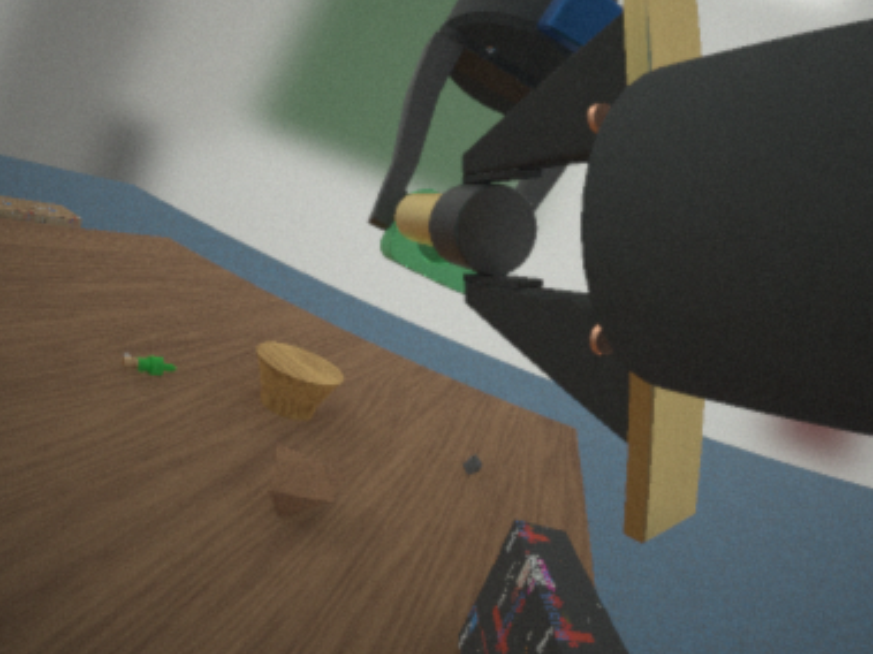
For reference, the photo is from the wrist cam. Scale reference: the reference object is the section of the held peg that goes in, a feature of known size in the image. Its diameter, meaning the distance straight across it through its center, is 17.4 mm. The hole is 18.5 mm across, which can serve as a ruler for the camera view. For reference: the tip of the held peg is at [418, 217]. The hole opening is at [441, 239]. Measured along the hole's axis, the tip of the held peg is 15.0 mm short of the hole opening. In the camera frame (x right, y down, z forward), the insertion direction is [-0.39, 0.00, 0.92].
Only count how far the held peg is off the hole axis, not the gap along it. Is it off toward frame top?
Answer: Yes

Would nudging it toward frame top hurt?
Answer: Yes

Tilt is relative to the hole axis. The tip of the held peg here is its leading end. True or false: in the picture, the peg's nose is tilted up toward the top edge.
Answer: True

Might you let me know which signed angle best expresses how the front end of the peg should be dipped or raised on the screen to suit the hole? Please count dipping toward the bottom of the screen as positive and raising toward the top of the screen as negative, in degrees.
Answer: +5°

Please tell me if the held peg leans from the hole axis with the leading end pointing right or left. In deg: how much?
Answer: left, 7°

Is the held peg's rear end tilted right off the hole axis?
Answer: yes

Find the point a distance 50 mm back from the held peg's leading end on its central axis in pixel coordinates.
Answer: [479, 227]

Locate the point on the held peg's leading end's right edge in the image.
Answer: [440, 217]

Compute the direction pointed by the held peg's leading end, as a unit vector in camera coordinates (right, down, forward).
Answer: [-0.50, -0.08, 0.86]

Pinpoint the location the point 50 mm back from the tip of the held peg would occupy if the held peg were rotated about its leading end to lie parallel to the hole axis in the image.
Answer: [457, 212]

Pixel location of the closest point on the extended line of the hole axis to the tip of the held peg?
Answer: [451, 240]

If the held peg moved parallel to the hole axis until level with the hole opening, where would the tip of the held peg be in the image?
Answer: [410, 218]

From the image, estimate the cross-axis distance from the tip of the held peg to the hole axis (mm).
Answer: 15 mm
